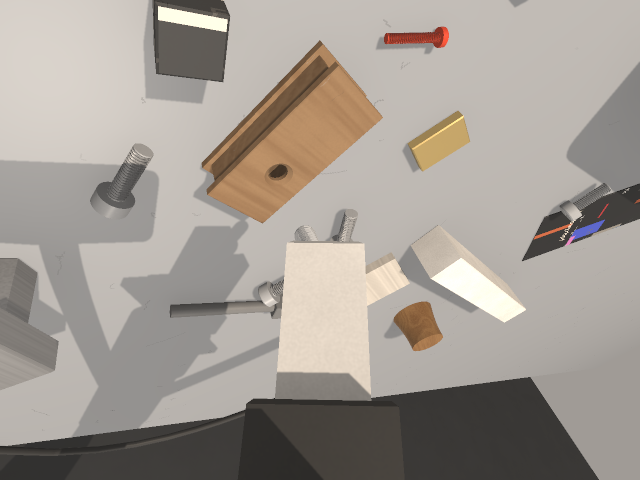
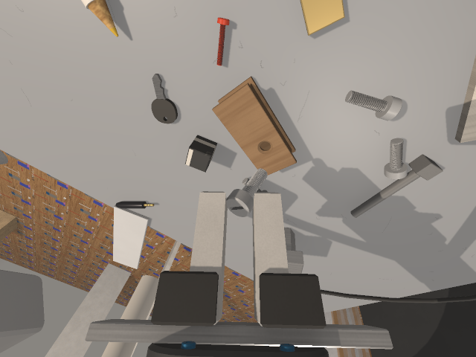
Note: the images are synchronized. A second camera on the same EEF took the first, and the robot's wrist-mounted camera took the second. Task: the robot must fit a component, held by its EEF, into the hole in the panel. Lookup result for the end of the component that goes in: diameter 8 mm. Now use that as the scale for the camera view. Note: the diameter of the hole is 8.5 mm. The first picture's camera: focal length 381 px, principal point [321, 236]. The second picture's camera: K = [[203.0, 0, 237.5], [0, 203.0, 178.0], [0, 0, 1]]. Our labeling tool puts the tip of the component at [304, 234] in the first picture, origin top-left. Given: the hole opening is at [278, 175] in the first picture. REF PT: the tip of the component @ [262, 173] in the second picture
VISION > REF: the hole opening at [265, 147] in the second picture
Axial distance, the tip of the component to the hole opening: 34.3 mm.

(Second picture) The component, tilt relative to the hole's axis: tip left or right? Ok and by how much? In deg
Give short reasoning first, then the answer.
Tip at [262, 173]
30 mm back along its center line: [239, 204]
If it were straight, that would be at [258, 206]
The difference has a component of 19.2 px left
At about 1.82 px/mm, that's 19.2 / 1.82 = 10.5 mm
Its back end leans asin(10.5 / 30) = 20° that way, so its tip points right
Answer: 20 degrees right

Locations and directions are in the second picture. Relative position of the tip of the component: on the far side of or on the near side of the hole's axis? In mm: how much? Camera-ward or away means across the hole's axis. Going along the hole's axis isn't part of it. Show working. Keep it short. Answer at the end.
The second picture: tip at [262, 173], hole at [265, 147]
The first picture: tip at [304, 234], hole at [278, 175]
Let g be the gap along the axis, d the offset away from the second picture's camera, and s the offset to the right in the second picture
s ≈ 0.1 mm
In the second picture it looks 16.5 mm out along the axis: 0.51 g + 0.86 d = 16.5
In the first picture it looks 22.9 mm out along the axis: 0.66 g - 0.11 d + 0.74 s = 22.9
Solving: g = 34.4 mm, d = -1.2 mm
Answer: 1.2 mm to the near side

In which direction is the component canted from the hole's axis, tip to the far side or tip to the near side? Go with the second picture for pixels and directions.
Near side
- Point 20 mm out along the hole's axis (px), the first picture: [291, 208]
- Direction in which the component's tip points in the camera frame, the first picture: [-0.20, -0.48, 0.86]
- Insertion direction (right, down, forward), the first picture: [-0.31, -0.73, 0.61]
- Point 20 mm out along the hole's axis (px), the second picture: [263, 162]
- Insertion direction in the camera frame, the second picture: [0.17, -0.63, 0.76]
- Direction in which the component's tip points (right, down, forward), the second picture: [0.50, -0.60, 0.62]
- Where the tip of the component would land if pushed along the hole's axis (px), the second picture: [265, 146]
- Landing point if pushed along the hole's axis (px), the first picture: [281, 174]
